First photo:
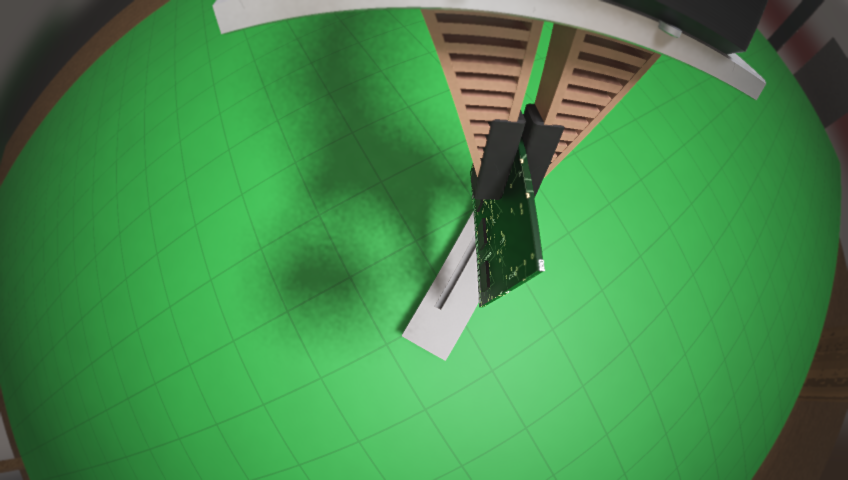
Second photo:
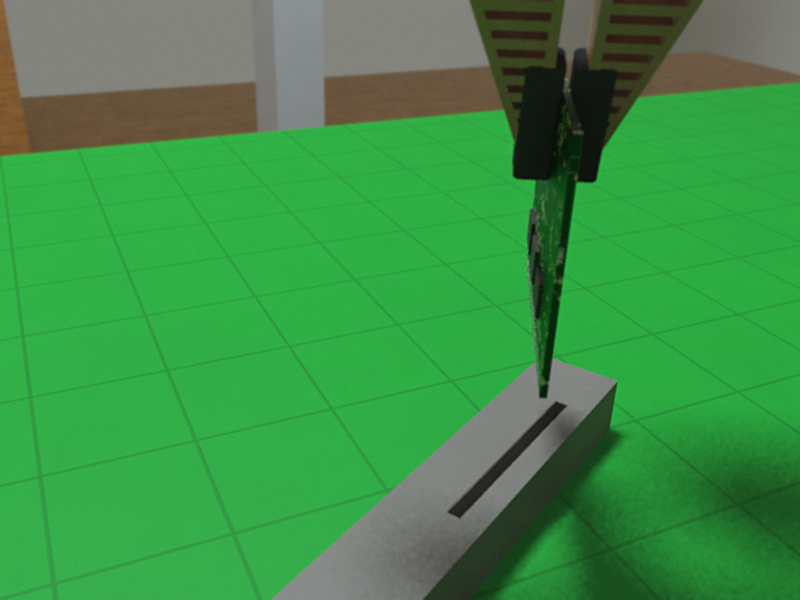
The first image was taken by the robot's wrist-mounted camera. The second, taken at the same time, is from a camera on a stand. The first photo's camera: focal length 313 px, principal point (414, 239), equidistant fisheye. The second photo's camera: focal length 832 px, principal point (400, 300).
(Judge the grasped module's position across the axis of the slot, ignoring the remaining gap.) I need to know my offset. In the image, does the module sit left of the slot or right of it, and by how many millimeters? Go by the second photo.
Right of it, 2 mm
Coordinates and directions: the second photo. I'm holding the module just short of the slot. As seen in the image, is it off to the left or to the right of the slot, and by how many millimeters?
To the right, 2 mm
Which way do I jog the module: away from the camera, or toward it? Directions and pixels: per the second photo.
away
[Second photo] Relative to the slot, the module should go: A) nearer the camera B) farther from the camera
B
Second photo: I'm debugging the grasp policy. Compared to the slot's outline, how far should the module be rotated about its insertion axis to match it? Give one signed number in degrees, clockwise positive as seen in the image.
30°
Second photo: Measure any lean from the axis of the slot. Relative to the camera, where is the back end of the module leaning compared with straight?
Toward the camera
